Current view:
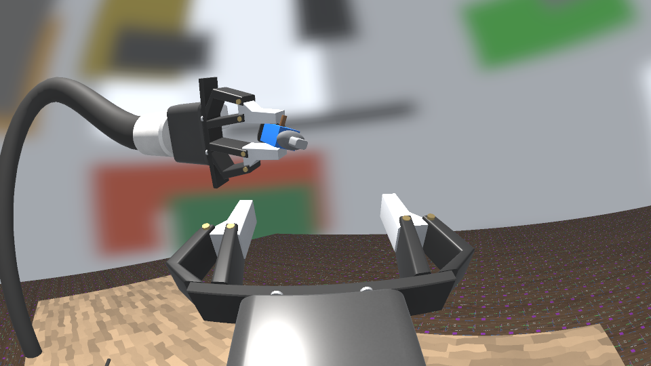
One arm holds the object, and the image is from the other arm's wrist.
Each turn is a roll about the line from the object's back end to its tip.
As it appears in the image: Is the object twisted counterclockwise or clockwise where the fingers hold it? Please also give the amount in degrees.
clockwise, 20.7°

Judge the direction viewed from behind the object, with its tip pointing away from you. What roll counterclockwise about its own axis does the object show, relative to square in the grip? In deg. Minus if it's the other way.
20.7

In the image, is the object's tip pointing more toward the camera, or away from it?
toward
